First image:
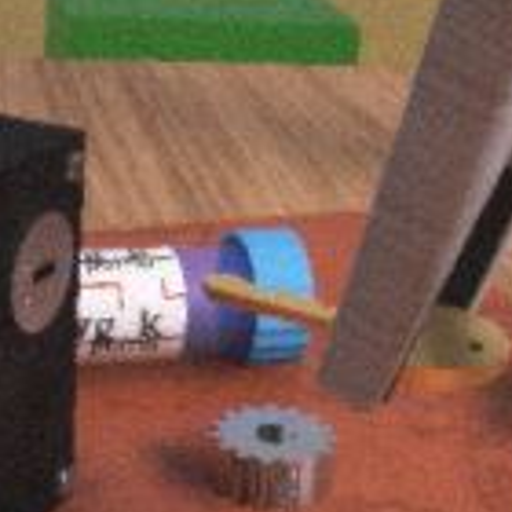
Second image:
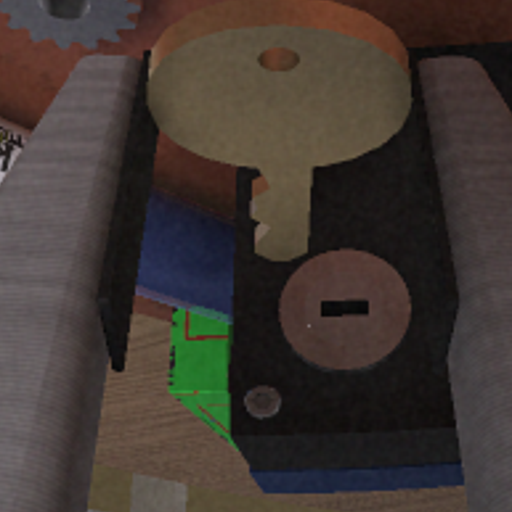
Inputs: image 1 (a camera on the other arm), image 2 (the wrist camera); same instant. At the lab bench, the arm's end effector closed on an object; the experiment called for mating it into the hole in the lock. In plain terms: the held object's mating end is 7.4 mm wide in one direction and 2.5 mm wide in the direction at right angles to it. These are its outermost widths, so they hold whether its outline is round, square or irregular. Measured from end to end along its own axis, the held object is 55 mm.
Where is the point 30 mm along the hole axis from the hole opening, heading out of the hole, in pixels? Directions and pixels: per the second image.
(337,233)

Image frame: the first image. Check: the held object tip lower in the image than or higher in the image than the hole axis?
Higher

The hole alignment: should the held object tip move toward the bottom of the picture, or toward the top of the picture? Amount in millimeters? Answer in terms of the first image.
4.7 mm down

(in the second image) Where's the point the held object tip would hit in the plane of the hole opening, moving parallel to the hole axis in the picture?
(296,318)

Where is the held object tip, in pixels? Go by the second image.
(280,252)

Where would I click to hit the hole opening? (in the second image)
(344,308)

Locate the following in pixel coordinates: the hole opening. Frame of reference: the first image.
(43,272)

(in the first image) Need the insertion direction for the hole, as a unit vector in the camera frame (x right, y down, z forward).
[-0.94, -0.20, 0.29]

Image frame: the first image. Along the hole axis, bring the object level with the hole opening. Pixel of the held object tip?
(65,250)

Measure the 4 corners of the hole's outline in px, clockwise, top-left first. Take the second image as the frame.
(321,301), (368,299), (368,314), (321,316)

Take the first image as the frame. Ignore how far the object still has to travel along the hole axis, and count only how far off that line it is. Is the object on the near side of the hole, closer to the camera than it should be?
No

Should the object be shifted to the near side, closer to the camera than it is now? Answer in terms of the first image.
Yes

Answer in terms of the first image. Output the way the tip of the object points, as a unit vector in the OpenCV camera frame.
[-0.90, -0.23, 0.37]

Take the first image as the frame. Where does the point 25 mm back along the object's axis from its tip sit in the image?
(334,318)

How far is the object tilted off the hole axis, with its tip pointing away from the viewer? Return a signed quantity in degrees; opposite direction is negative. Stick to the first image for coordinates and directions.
4.7

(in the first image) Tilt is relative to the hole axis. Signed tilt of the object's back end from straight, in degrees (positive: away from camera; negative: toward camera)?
-4.7°

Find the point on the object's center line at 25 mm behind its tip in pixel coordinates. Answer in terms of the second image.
(279,167)

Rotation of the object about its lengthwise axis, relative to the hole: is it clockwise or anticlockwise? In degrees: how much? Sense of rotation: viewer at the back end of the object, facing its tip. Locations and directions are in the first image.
0.0°

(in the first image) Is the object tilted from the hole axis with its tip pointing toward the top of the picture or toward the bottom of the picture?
Up

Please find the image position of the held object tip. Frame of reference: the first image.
(205,283)
